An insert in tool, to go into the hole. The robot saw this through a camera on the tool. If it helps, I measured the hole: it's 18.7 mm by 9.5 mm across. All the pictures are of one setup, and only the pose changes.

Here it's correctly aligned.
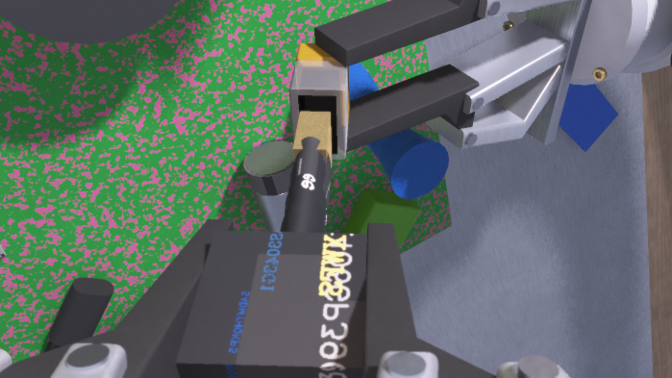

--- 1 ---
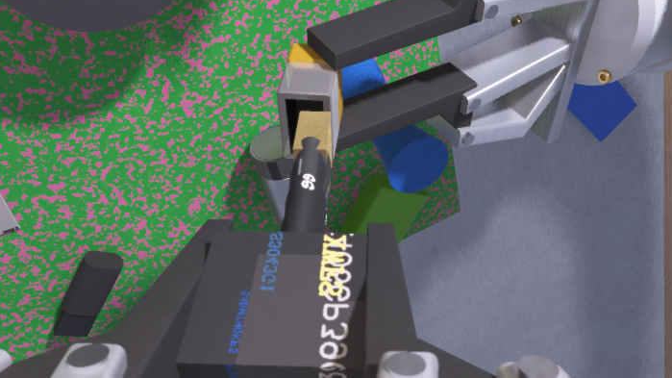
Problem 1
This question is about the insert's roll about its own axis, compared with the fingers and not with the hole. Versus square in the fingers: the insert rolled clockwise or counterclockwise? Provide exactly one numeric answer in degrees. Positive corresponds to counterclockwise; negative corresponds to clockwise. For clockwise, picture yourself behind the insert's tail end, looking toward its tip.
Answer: 0
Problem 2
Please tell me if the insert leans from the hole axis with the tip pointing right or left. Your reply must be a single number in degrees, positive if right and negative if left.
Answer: -3
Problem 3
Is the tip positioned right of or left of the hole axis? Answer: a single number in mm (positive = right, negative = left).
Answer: 3.1

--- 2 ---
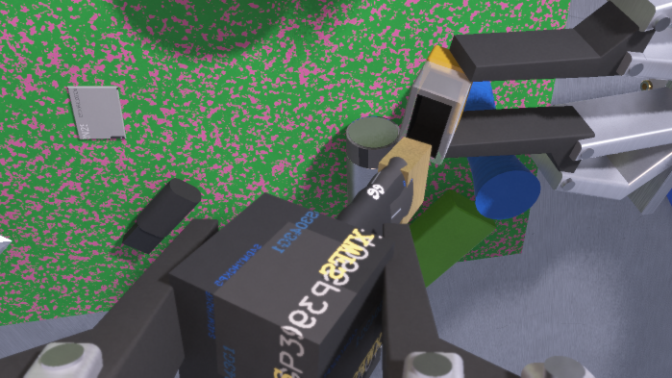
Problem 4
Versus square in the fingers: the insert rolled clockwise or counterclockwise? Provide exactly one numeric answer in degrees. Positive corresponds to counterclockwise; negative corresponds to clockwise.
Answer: -4
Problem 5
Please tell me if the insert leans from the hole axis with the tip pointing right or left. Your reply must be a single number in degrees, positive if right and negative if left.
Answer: 9
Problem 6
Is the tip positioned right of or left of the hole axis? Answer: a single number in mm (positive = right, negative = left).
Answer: 1.7

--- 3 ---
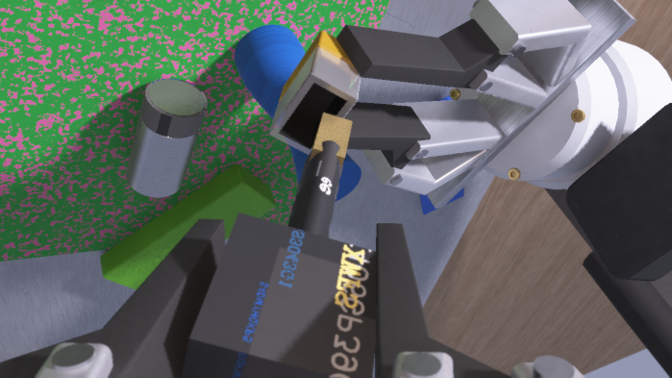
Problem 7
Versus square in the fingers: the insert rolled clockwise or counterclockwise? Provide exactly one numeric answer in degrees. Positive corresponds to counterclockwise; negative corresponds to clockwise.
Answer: -16
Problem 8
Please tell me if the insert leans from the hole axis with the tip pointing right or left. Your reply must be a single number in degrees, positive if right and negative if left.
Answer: 3
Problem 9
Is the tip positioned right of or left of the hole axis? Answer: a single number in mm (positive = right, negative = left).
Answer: 5.5

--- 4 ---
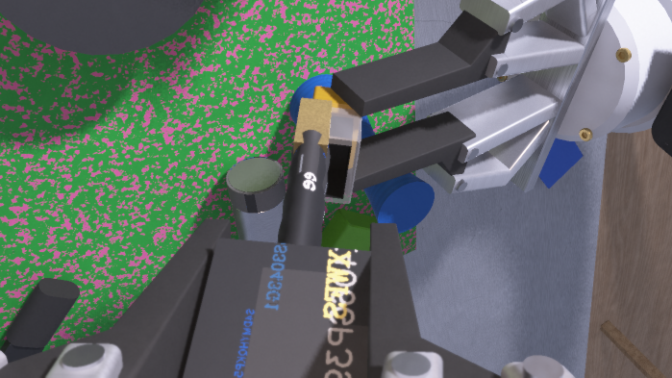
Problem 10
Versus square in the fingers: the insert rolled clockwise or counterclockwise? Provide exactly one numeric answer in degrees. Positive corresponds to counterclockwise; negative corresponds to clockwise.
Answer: -6
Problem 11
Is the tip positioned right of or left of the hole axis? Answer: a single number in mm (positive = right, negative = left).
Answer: -5.0

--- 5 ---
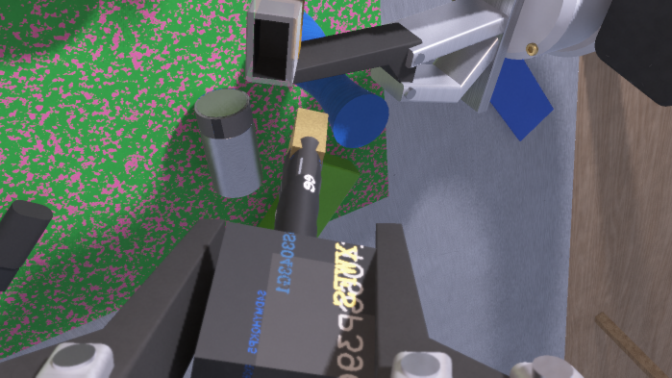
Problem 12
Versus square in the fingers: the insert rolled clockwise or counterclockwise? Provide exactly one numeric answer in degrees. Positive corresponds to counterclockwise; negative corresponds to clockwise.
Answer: -15
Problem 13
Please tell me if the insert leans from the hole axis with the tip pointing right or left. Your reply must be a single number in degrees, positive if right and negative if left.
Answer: -1
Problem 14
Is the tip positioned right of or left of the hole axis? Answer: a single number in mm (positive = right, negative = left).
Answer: 14.0

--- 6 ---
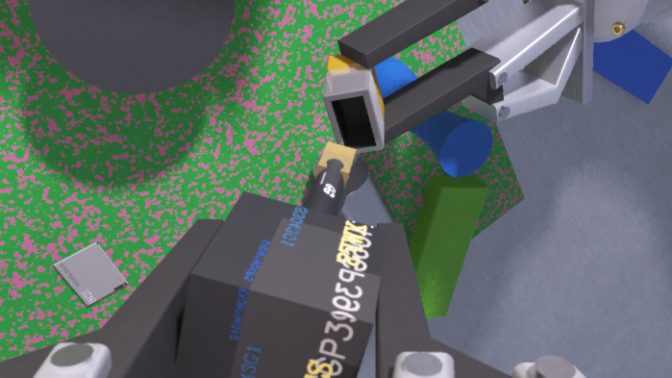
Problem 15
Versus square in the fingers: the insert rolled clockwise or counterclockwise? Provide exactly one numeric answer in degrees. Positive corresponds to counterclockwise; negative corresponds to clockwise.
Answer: -13
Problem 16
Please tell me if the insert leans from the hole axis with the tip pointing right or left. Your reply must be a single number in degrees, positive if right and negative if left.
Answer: 6
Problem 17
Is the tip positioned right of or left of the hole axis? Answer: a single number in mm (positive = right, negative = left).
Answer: -4.2

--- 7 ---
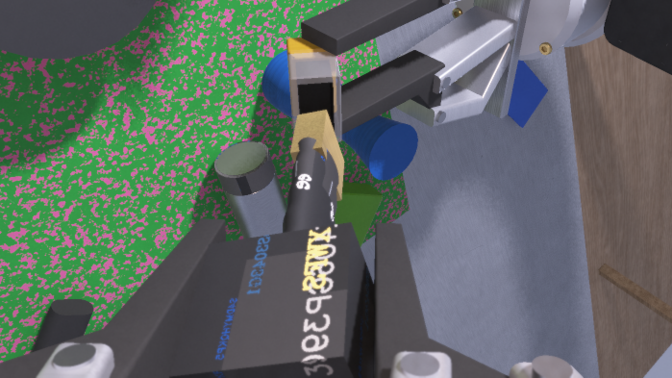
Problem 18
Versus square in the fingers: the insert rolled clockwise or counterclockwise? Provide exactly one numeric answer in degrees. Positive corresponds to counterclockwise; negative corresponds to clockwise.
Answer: 14
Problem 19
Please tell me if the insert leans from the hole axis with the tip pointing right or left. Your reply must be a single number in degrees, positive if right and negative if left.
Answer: 9
